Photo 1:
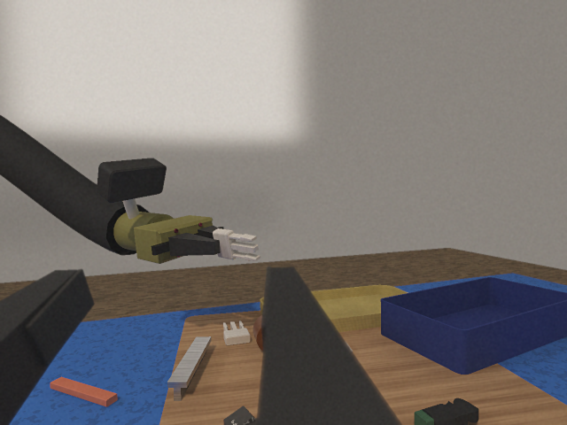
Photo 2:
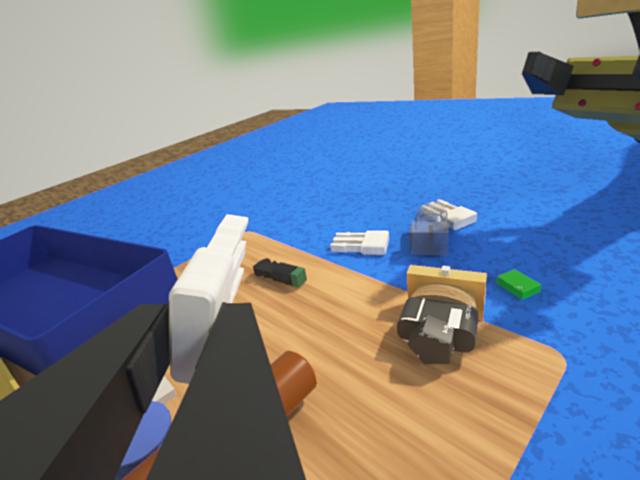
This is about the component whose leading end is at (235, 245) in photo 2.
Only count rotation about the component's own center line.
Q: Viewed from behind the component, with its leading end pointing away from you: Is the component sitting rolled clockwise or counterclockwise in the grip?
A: Clockwise
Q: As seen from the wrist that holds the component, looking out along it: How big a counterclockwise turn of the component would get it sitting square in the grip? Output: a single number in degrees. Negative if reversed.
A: 11
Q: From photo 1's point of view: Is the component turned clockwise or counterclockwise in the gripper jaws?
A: Counterclockwise
